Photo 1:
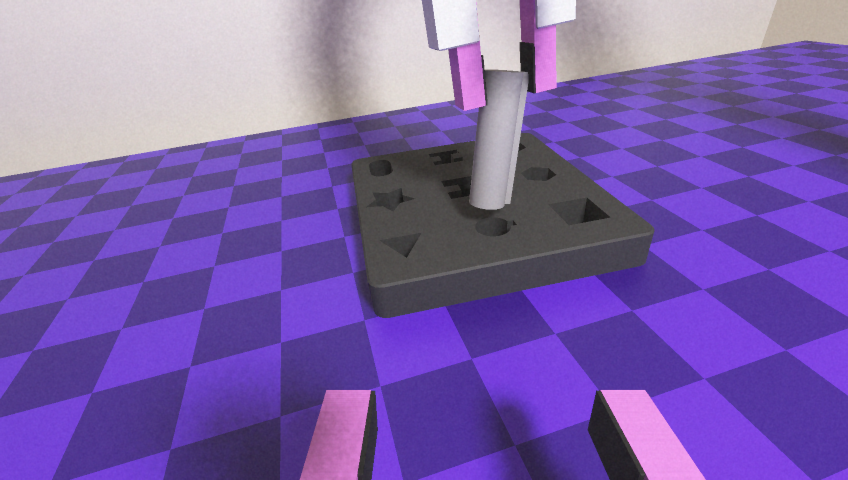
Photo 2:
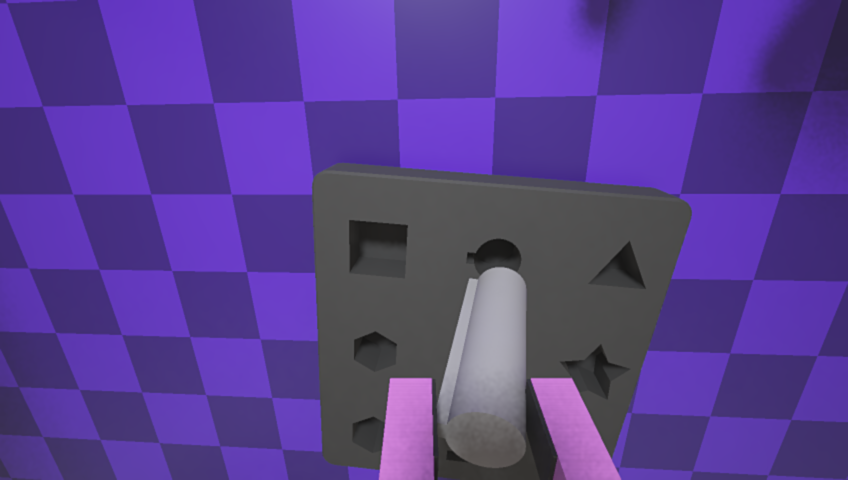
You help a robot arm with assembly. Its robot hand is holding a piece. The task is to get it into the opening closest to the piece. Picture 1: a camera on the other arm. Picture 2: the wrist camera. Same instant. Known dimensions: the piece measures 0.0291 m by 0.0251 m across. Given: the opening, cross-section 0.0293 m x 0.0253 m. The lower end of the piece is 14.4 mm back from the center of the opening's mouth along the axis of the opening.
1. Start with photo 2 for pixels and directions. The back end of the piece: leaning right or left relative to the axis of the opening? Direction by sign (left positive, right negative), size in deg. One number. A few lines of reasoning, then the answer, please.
Tip at (500, 288)
50 mm back along its center line: (493, 357)
If it were straight, that would be at (516, 348)
The difference has a component of 24.4 px left
At about 2.57 px/mm, that's 24.4 / 2.57 = 9.5 mm
Its back end leans asin(9.5 / 50) = 11° that way, so its tip points right
Answer: 11
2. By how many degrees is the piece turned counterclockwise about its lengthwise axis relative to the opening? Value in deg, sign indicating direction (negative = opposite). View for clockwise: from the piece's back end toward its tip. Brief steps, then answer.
Across its tip, its midline runs from (472, 284) to (530, 293)
Matched to the opening, that would run from (472, 283) to (529, 293)
So it's rolled about 1° counterclockwise
Answer: 1
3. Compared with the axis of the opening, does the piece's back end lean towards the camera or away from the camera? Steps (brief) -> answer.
Tip at (500, 288)
50 mm back along its center line: (493, 357)
If it were straight, that would be at (516, 348)
The difference has a component of 5.6 px away from the camera
At about 2.14 px/mm, that's 5.6 / 2.14 = 2.6 mm
Its back end leans asin(2.6 / 50) = 3° that way, so its tip points towards the camera
Answer: away
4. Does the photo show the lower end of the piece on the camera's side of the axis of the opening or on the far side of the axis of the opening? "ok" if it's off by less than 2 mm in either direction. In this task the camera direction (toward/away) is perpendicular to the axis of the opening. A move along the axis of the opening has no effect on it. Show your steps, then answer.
Photo 2: tip at (500, 288), opening at (497, 260)
Photo 1: tip at (486, 203), opening at (492, 226)
Let g be the gap along the axis, d the offset away from photo 2's camera, and s the offset to the right in photo 2
s ≈ -2.0 mm
In photo 2 it looks 14.3 mm out along the axis: 0.41 g + 0.91 d + 0.01 s = 14.3
In photo 1 it looks 16.6 mm out along the axis: 0.84 g + 0.41 d - 0.35 s = 16.6
Solving: g = 14.4 mm, d = 9.2 mm
Answer: far side
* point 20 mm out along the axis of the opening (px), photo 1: (493, 201)
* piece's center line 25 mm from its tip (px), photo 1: (490, 168)
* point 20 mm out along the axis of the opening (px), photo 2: (502, 276)
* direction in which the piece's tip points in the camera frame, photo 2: [0.24, -0.43, 0.87]
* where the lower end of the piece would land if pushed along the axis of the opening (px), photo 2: (497, 276)
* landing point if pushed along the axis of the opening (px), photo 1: (486, 220)
